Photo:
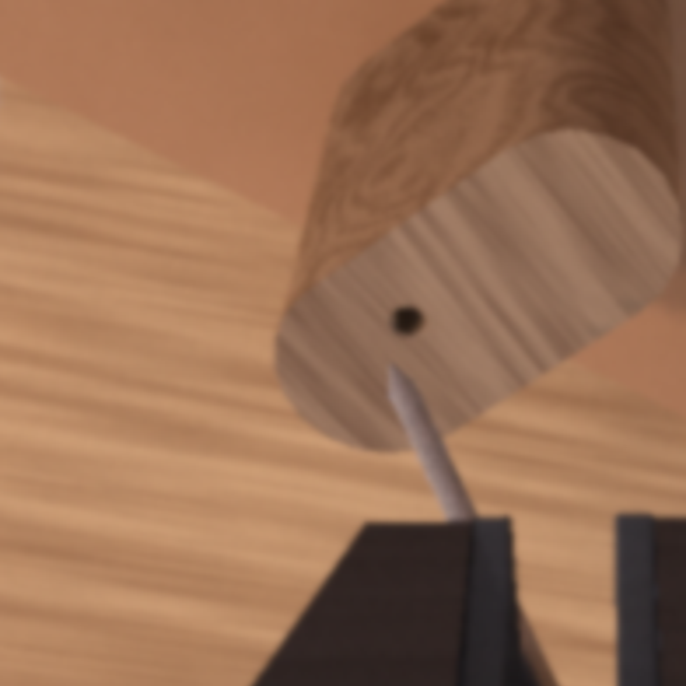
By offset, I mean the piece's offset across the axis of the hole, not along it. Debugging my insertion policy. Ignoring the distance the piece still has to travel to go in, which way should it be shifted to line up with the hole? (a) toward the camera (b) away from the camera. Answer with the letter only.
b

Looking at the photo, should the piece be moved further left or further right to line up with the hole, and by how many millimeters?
Further right, 1 mm

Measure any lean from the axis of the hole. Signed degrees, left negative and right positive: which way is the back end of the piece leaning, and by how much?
+20°
